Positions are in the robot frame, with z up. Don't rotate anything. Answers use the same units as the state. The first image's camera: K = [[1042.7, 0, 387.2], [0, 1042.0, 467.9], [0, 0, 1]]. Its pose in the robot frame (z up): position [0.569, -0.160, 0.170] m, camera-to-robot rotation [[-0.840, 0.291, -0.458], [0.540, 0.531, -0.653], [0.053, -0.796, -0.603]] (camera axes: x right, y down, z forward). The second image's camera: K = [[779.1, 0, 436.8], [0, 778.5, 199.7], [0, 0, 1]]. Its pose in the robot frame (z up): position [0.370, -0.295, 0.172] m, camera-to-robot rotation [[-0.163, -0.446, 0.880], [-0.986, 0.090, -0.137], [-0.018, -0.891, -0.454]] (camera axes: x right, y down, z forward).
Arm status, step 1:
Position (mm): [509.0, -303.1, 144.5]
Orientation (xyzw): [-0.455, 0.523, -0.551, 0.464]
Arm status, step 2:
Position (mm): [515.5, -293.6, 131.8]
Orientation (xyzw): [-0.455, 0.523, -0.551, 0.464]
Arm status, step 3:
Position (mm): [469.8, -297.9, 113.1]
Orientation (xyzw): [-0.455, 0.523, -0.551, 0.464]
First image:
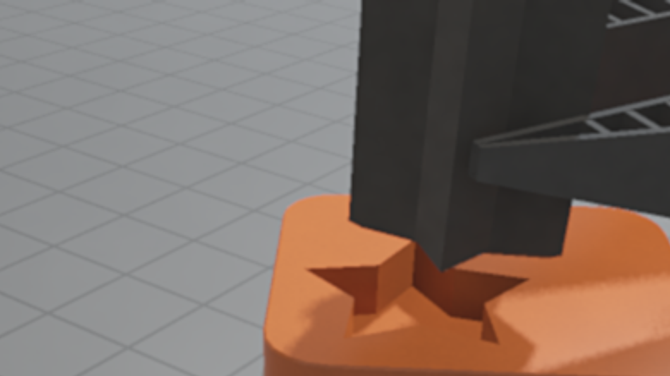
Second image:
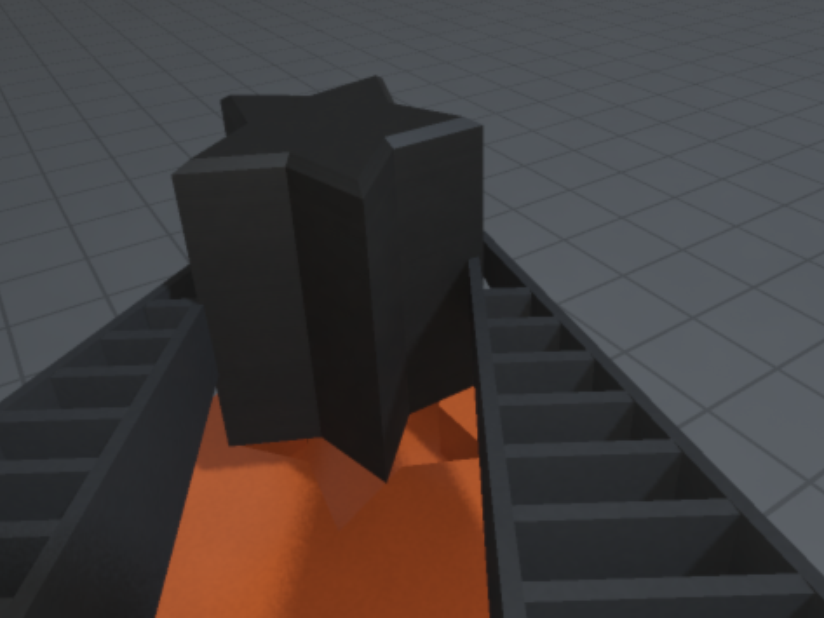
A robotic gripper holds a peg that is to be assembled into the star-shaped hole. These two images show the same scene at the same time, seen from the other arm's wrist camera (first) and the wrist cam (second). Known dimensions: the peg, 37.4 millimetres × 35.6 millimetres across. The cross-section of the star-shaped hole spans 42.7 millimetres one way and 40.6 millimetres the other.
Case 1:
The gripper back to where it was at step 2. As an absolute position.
[515.5, -293.6, 131.8]
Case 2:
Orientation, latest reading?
[-0.455, 0.523, -0.551, 0.464]
